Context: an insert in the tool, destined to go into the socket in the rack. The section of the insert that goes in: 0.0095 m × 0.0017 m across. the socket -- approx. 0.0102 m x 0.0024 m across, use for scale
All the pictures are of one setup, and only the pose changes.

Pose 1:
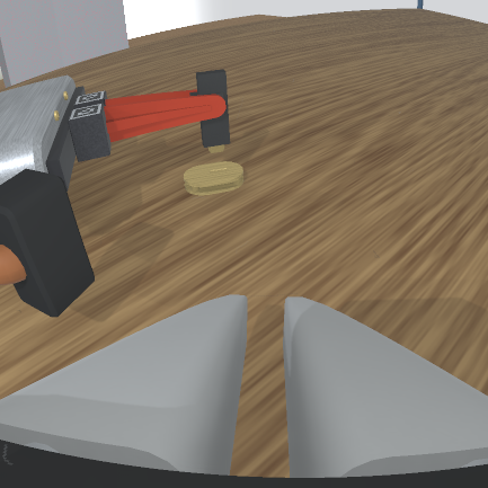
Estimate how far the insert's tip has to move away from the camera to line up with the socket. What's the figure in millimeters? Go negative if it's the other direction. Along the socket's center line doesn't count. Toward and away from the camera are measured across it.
0.0
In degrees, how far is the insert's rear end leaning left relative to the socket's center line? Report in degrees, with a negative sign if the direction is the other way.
0
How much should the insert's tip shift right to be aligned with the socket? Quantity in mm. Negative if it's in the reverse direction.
0.0
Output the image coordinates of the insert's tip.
(216, 151)
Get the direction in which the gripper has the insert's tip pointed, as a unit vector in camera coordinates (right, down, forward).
[0.02, 0.77, 0.64]

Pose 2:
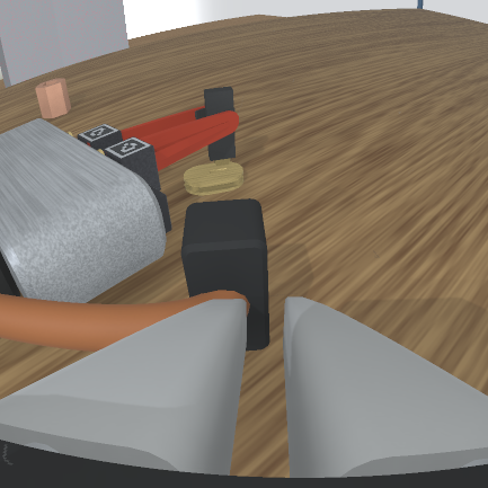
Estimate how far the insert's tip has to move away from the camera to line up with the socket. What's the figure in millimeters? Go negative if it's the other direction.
-3.9
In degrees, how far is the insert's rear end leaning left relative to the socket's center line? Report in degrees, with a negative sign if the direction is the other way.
-1
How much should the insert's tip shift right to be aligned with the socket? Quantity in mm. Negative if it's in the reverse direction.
-2.7
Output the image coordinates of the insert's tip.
(222, 164)
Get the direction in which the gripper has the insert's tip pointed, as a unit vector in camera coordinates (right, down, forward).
[0.00, 0.73, 0.68]
